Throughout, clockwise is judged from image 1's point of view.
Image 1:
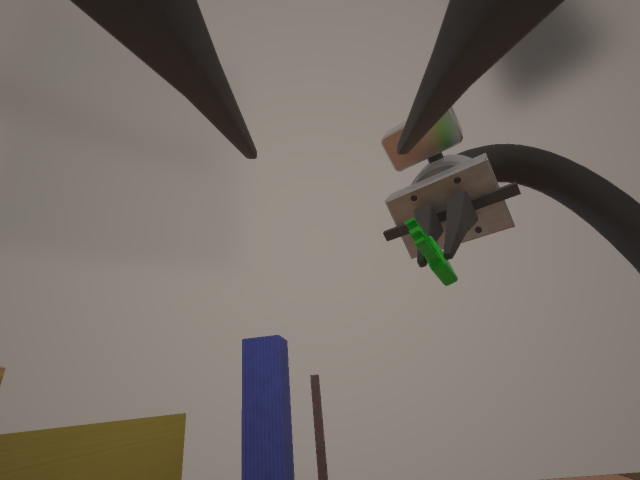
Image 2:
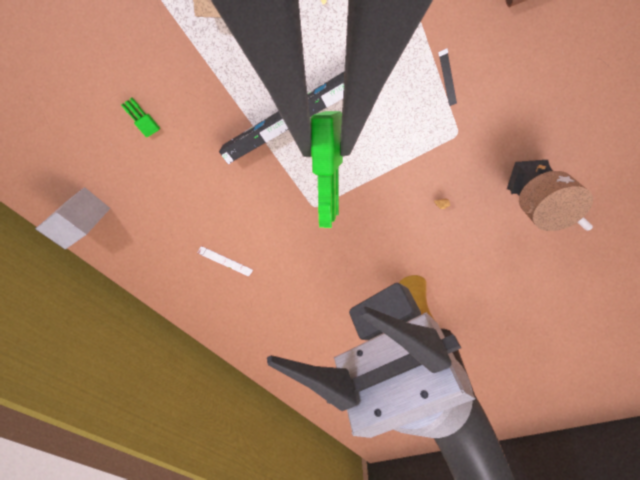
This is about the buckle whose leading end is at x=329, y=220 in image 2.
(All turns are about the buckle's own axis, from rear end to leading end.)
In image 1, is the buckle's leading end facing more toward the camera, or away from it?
toward

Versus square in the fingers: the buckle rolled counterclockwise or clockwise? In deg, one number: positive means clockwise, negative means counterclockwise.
-13
